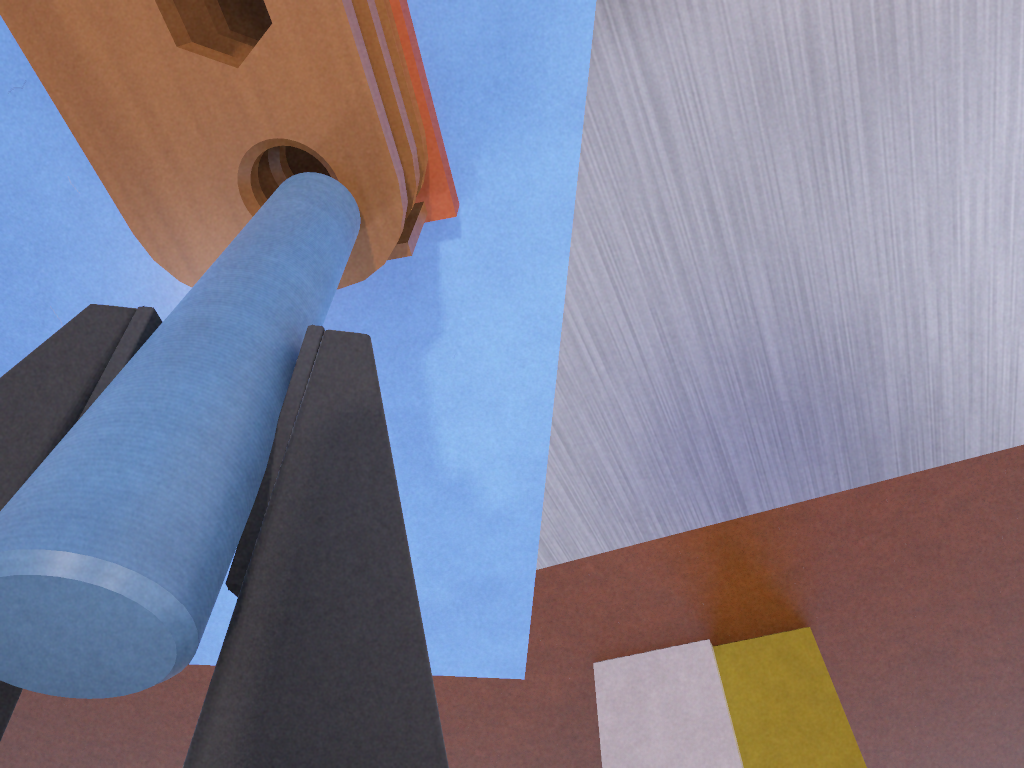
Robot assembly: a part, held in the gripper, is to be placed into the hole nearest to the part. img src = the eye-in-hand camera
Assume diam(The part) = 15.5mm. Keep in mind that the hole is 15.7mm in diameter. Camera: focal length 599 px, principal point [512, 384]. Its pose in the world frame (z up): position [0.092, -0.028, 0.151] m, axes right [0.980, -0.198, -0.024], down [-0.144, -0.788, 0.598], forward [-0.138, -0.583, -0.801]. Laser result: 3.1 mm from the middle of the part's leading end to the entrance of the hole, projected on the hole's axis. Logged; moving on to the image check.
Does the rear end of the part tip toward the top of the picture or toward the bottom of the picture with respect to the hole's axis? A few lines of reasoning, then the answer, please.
Tip at [317, 214]
50 mm back along its center line: [234, 356]
If it were straight, that would be at [195, 374]
The difference has a component of 18.1 px toward the top of the picture
At about 7.58 px/mm, that's 18.1 / 7.58 = 2.4 mm
Its rear end leans asin(2.4 / 50) = 3° that way, so its tip points toward the bottom of the picture
=> Up

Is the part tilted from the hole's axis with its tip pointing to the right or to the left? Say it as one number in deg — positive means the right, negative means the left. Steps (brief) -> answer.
Tip at [317, 214]
50 mm back along its center line: [234, 356]
If it were straight, that would be at [195, 374]
The difference has a component of 43.3 px to the right
At about 8.61 px/mm, that's 43.3 / 8.61 = 5.0 mm
Its rear end leans asin(5.0 / 50) = 6° that way, so its tip points to the left
=> -6

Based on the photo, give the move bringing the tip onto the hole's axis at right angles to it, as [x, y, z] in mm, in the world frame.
[-4.7, 3.9, 0.0]

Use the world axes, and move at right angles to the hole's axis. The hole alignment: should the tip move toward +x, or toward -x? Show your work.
Move to the right ≈ -5.4 mm, along [0.98, -0.20, 0.00]
Move toward the bottom of the picture ≈ -2.9 mm, along [-0.20, -0.98, 0.00]
x: -5.4 × 0.98 + -2.9 × -0.2 = -4.7 mm
=> -x

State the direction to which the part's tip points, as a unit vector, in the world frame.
[-0.11, -0.03, -0.99]
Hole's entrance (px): [290, 192]
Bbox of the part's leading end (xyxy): [279, 176, 355, 249]
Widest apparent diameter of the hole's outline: 94 px
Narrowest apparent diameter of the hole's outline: 75 px
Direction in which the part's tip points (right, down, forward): [-0.08, -0.56, 0.83]
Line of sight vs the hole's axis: 28 degrees
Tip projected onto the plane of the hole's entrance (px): [322, 207]
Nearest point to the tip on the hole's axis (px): [285, 198]
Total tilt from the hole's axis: 6 degrees
